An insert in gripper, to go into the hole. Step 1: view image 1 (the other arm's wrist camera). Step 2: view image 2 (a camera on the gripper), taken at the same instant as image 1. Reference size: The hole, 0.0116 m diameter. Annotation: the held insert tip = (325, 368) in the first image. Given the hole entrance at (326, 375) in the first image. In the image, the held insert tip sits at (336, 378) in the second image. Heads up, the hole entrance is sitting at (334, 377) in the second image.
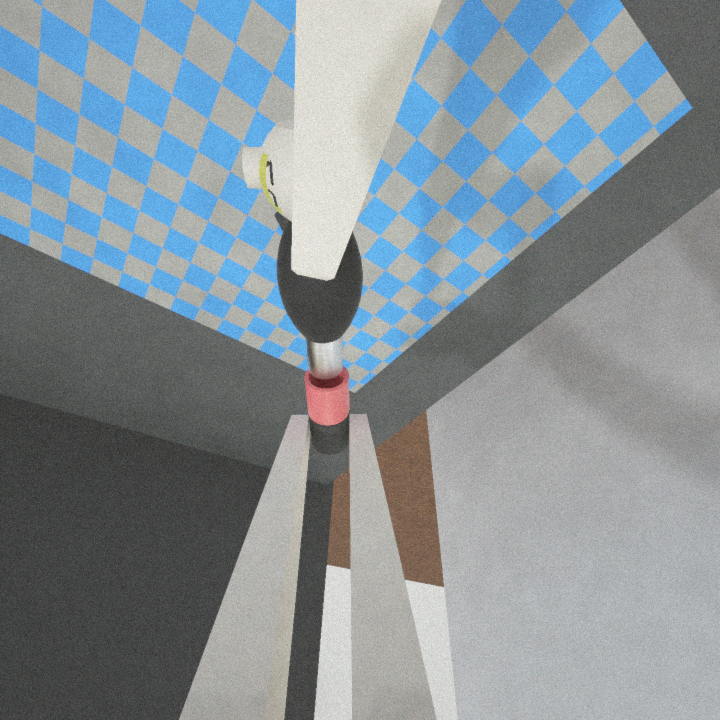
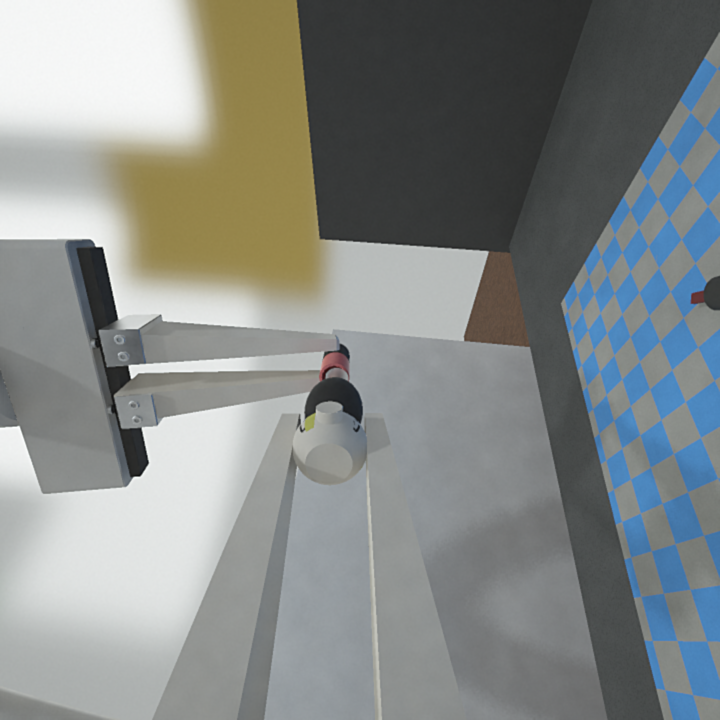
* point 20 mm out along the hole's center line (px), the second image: (332, 395)
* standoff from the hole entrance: 2.0 mm
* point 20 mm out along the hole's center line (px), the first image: (323, 325)

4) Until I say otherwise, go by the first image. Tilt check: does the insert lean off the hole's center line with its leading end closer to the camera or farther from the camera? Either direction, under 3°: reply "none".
none
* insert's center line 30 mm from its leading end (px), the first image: (320, 286)

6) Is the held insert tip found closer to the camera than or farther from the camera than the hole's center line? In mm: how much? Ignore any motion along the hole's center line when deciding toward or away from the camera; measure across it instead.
farther, 1.3 mm
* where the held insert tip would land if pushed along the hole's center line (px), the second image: (337, 376)
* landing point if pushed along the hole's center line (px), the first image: (326, 373)
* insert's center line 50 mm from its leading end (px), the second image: (331, 432)
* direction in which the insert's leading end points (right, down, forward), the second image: [-0.02, -0.34, 0.94]
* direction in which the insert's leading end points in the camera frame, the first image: [-0.01, 0.76, 0.64]

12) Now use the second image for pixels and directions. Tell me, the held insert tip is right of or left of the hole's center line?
right

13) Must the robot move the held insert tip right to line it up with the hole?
no
